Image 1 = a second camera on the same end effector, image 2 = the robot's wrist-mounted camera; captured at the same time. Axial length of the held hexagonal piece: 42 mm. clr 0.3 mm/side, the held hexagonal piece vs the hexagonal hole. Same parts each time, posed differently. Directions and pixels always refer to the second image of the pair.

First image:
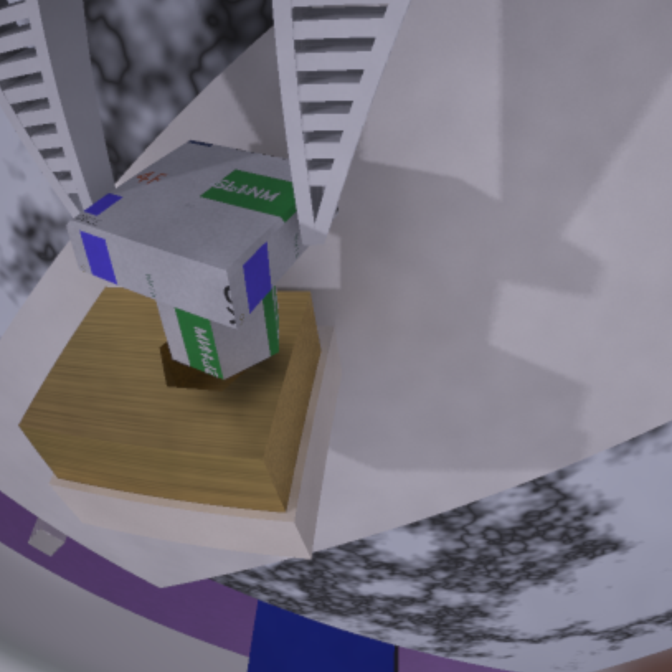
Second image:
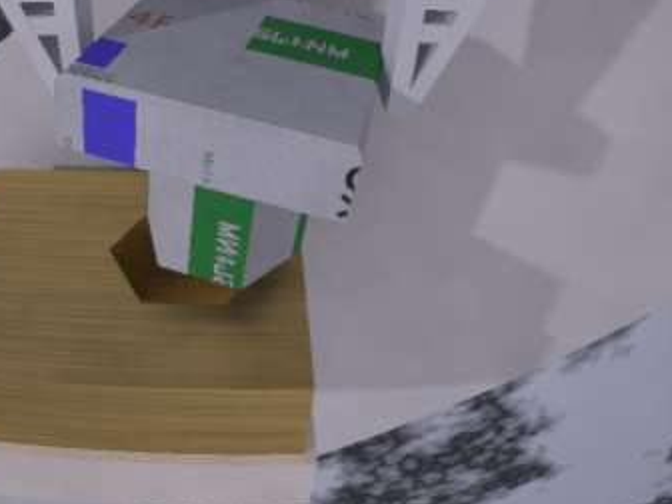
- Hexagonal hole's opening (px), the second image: (187, 251)
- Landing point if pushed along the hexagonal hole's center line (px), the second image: (221, 253)

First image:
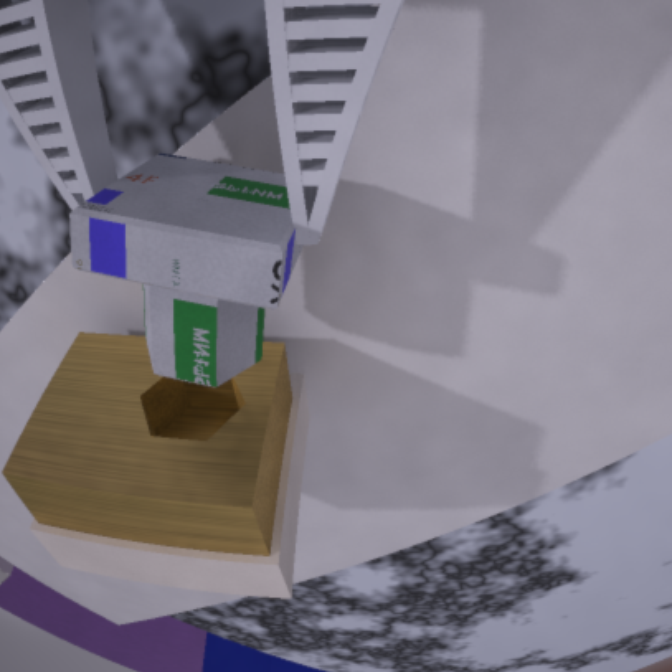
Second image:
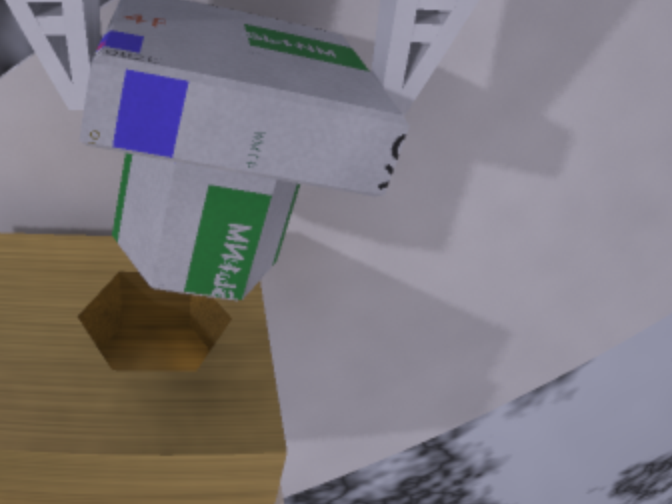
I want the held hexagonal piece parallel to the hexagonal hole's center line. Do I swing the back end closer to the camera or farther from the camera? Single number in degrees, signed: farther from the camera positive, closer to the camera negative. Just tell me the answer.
-7.5
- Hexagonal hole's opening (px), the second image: (154, 318)
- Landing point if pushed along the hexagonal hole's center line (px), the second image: (191, 321)

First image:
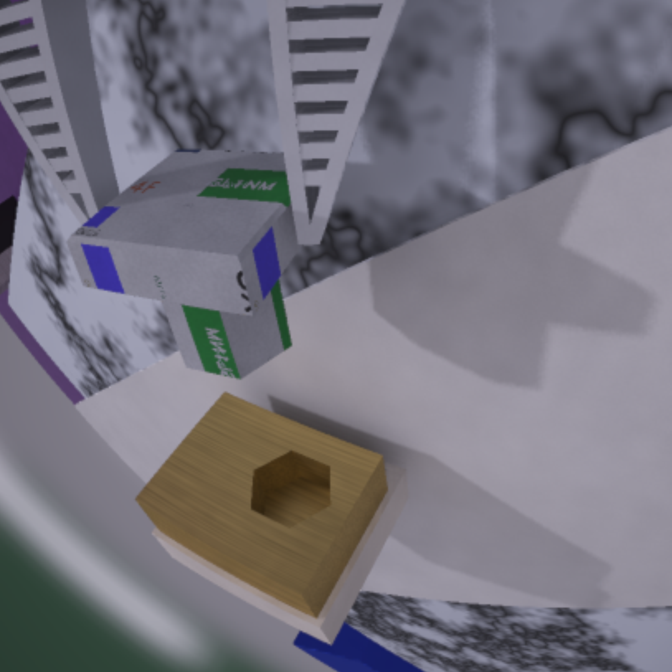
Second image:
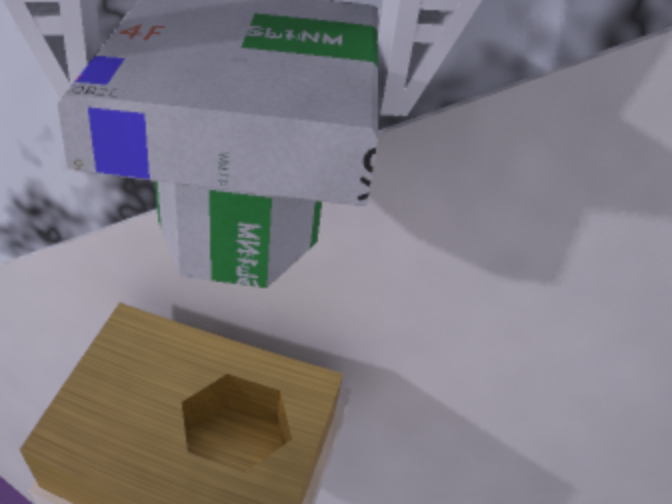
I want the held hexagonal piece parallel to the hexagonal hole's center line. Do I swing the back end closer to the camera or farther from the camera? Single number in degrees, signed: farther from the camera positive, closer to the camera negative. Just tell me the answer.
-0.7
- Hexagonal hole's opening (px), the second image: (235, 420)
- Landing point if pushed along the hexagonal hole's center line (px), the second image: (235, 421)

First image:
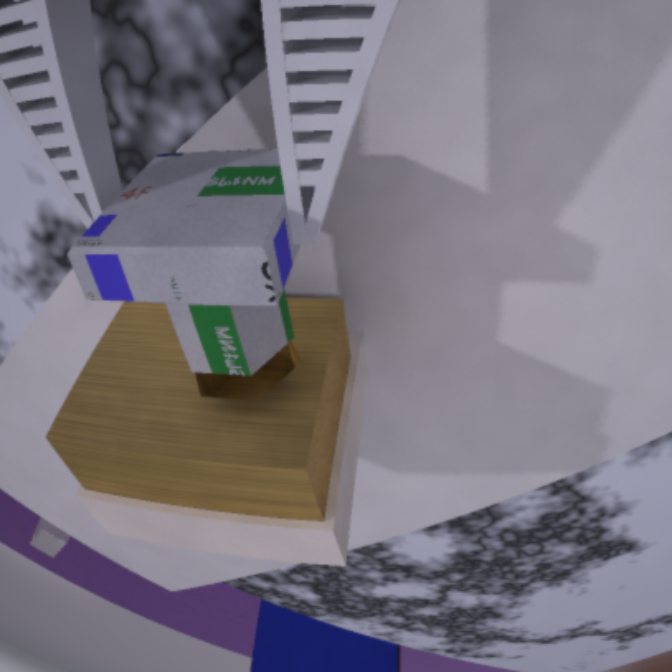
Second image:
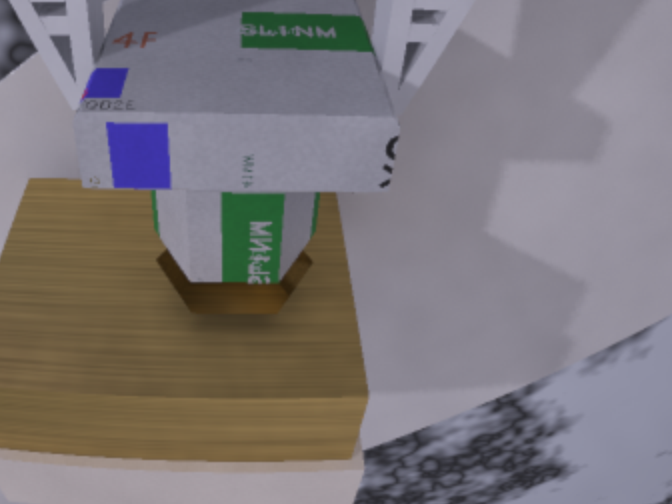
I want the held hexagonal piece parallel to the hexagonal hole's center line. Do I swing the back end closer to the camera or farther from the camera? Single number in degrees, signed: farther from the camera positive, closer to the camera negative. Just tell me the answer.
0.0
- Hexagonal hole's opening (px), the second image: (234, 261)
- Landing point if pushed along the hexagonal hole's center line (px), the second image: (234, 261)
